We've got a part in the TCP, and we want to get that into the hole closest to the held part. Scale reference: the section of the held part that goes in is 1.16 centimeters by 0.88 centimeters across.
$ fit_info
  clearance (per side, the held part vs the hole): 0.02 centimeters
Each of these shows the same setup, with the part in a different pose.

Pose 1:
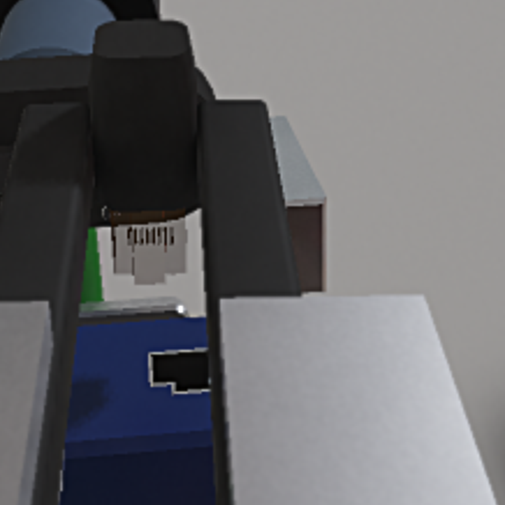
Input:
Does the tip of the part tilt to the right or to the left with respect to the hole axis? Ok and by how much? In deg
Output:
1° left

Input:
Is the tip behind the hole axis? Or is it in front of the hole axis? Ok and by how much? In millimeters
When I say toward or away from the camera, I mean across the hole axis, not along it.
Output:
5.7 mm behind

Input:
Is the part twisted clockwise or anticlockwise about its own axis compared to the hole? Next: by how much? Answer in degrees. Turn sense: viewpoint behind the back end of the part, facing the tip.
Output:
4° clockwise
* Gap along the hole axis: 16.0 mm

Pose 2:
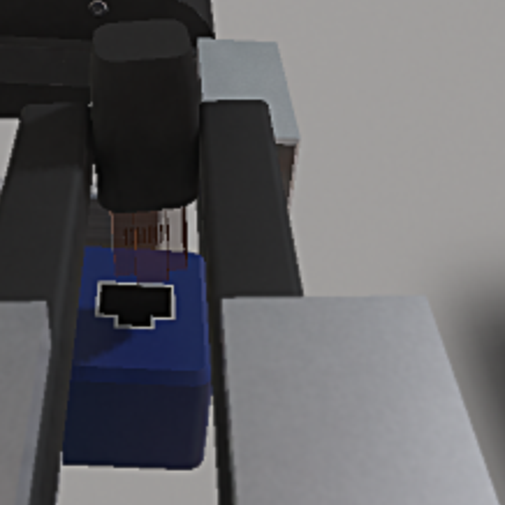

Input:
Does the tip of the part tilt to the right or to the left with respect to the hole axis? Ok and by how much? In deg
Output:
4° right

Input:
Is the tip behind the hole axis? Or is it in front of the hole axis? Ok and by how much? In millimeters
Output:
0.1 mm behind

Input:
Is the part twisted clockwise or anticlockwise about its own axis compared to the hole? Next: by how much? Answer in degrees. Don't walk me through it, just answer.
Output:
7° anticlockwise
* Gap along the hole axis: 8.9 mm

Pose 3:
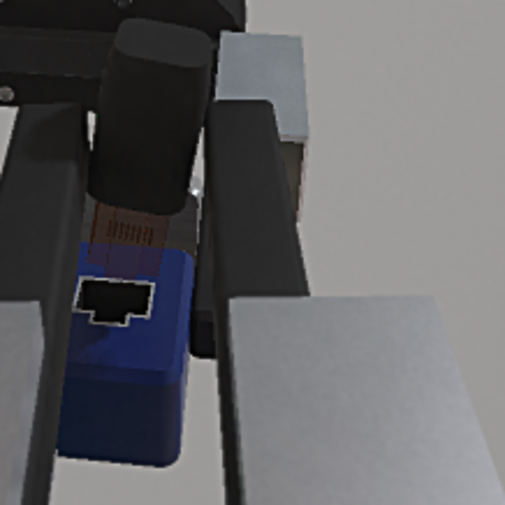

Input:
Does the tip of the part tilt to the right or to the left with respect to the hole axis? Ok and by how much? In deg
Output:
8° left

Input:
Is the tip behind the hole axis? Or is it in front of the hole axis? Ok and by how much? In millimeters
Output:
0.4 mm in front

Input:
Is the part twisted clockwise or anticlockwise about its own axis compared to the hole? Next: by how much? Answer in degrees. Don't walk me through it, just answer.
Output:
1° clockwise
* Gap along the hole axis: 9.1 mm
